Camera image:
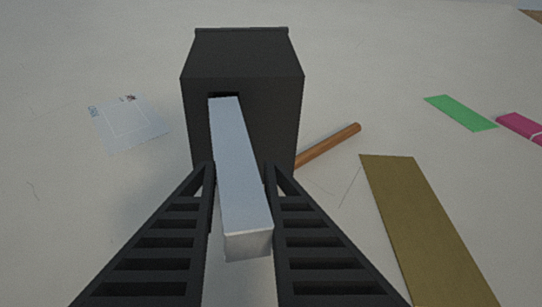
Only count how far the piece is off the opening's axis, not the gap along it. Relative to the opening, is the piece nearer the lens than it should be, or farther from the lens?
Nearer

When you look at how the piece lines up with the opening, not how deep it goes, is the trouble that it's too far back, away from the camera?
No

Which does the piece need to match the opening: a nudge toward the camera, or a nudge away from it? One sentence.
It needs a nudge away from the camera.

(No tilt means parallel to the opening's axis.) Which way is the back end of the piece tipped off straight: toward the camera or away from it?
The back end is tipped toward the camera.

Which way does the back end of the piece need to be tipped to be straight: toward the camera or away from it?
The back end needs to be tipped away from the camera.

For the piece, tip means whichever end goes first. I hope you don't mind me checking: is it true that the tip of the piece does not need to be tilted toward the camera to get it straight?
No

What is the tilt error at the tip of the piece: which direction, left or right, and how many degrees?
Left, 9°

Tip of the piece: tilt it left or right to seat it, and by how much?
Right by 9°
